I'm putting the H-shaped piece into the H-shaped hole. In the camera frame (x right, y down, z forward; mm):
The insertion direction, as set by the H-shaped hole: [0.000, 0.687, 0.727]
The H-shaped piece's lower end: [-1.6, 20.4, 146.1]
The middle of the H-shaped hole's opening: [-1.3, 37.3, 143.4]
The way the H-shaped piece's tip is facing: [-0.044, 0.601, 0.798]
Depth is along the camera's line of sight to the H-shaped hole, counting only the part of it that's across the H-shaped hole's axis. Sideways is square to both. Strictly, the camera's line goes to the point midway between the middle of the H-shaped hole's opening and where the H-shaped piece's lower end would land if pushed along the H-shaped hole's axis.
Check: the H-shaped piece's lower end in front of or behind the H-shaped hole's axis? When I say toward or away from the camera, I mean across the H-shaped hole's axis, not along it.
behind
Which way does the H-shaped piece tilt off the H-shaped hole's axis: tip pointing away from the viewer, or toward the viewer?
away
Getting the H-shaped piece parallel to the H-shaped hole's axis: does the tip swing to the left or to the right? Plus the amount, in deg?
right, 2 degrees
